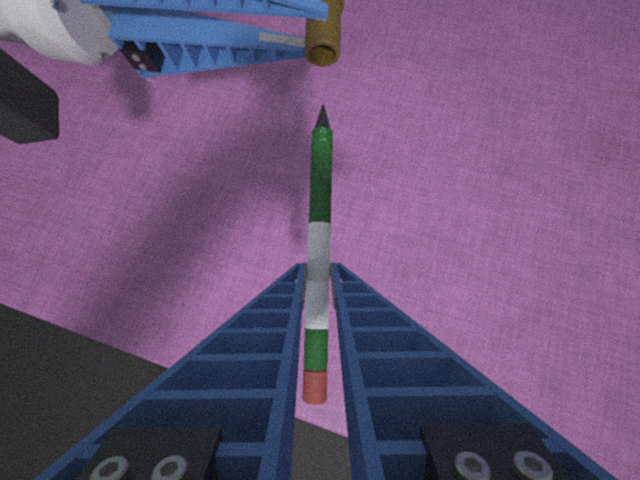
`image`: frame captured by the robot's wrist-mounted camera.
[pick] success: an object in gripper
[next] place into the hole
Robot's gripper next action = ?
It's lined up and straight, so push it straight in.

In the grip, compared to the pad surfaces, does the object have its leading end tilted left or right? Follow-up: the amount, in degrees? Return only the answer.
2.4° right
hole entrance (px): (322, 55)
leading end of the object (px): (323, 105)
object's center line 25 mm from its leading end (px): (321, 151)
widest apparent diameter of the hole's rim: 27 px
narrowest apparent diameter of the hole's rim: 20 px
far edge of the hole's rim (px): (322, 64)
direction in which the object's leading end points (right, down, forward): [0.03, -0.99, 0.17]
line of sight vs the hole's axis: 50.8°
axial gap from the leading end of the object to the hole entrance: 27.3 mm
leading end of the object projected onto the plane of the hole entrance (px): (324, 56)
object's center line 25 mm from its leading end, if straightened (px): (321, 151)
